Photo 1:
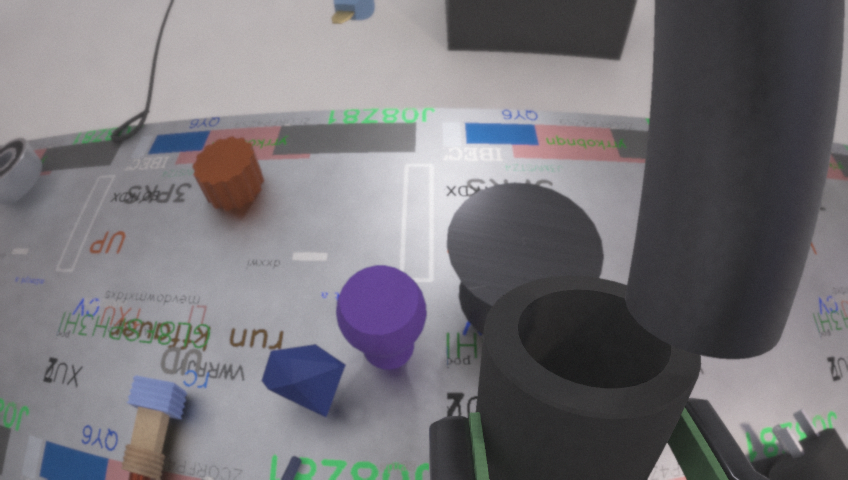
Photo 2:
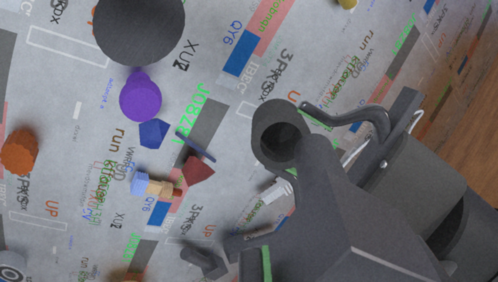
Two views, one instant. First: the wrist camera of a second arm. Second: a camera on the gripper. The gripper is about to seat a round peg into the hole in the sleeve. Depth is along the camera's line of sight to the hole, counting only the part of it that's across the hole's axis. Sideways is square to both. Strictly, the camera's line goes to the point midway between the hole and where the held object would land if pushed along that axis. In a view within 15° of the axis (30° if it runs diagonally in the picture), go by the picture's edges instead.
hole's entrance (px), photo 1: (596, 332)
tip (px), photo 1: (705, 308)
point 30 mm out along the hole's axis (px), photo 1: (637, 109)
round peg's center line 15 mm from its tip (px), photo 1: (734, 172)
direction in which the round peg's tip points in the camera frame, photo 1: [0.02, 0.92, 0.40]
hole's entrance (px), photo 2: (281, 142)
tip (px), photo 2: (313, 152)
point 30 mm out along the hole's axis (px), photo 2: (288, 170)
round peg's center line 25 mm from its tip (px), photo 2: (321, 177)
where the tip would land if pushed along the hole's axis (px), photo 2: (309, 142)
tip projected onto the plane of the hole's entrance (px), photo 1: (673, 389)
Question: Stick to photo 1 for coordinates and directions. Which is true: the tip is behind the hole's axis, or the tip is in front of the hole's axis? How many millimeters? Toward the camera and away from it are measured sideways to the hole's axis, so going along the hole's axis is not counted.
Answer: in front, 6.5 mm
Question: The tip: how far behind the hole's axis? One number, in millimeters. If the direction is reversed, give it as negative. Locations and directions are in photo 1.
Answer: -6.5
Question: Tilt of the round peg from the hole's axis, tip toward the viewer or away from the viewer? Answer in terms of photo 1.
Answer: toward
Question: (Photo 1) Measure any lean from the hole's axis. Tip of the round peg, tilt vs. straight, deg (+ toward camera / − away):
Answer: 2°
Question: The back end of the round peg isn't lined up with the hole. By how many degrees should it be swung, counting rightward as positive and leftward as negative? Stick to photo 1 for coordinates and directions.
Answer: +3°
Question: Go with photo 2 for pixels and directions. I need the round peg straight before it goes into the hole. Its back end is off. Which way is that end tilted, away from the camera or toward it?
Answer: Toward the camera.
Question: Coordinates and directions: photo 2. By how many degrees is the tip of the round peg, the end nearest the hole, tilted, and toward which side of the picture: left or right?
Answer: 3° to the right
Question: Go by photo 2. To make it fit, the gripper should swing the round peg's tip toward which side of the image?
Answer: Left
